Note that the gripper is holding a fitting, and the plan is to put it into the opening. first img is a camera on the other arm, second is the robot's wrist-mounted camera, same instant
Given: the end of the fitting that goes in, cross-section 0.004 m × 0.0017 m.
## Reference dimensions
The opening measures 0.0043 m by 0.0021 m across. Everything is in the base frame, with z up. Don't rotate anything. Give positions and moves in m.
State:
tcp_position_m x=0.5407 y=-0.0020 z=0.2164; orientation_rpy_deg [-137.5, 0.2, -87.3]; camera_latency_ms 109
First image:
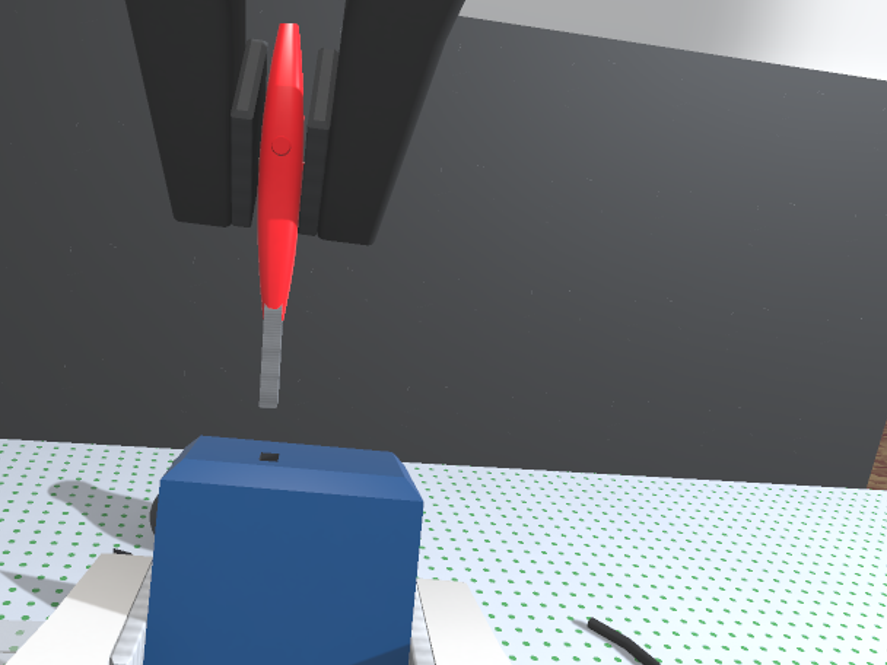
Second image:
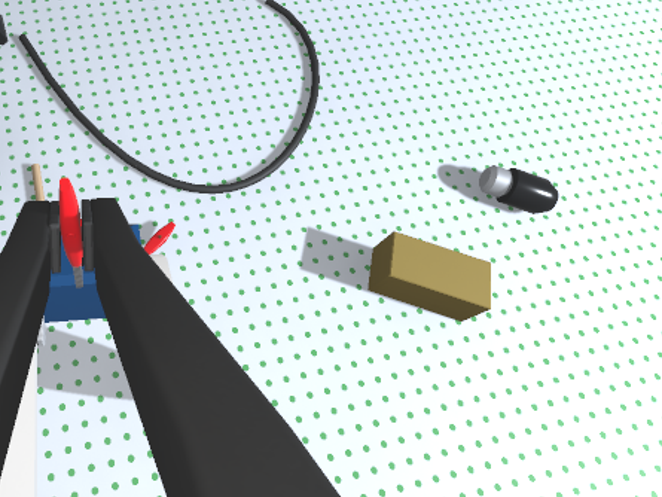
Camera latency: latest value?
109 ms

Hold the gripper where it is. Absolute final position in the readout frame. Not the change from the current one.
x=0.5407 y=-0.0020 z=0.2164
